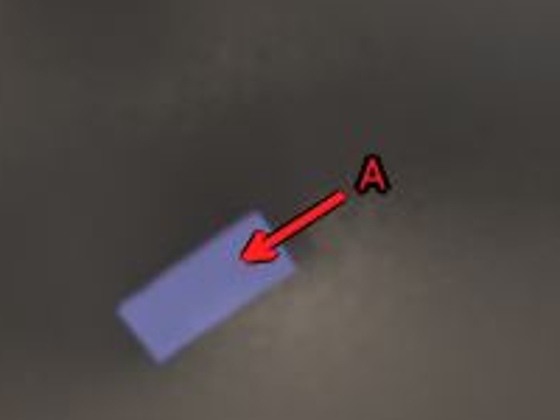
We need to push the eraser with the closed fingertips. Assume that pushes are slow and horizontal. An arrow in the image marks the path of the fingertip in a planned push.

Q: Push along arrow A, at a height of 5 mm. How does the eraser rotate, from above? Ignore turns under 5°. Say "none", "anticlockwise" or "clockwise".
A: none
